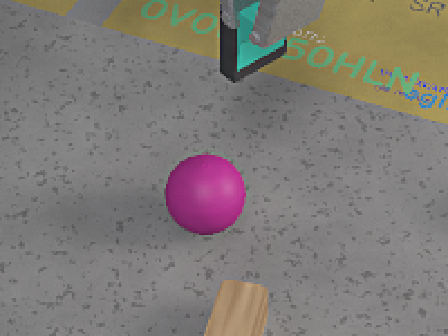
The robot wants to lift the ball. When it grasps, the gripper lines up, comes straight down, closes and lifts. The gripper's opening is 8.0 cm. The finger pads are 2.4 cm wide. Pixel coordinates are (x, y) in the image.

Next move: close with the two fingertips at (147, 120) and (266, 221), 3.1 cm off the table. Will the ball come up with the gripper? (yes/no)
no
